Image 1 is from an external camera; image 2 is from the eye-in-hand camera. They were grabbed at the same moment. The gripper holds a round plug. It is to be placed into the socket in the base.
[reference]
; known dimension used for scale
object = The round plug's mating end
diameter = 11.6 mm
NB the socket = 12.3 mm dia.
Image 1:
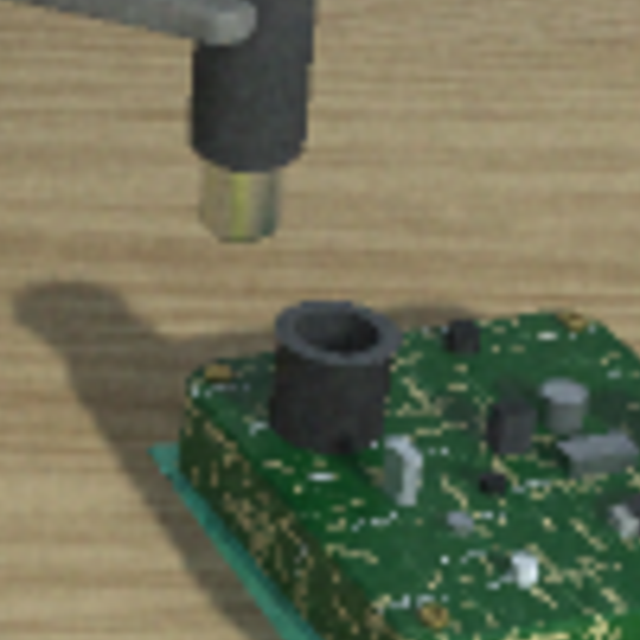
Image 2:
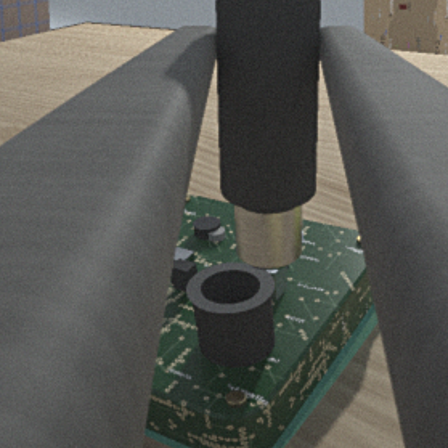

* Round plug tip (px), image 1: (239, 229)
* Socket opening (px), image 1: (338, 332)
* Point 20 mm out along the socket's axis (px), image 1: (354, 206)
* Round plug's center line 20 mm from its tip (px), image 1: (249, 102)
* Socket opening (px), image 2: (230, 286)
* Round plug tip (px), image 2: (269, 257)
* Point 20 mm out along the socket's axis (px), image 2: (220, 200)
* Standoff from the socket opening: 0.0148 m
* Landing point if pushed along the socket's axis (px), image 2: (274, 322)
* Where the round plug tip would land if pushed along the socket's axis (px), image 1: (228, 322)

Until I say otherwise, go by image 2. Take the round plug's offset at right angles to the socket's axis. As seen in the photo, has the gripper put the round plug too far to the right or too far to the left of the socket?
It has put it too far to the right.

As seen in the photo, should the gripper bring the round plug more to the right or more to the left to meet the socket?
It should bring it more to the left.

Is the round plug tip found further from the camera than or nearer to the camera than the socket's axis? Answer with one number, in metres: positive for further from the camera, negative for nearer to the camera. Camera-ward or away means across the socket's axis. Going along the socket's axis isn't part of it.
-0.0132

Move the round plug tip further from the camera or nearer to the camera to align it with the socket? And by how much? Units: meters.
0.0132 m further

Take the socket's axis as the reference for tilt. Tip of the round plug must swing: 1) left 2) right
2

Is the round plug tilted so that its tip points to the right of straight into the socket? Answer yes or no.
no
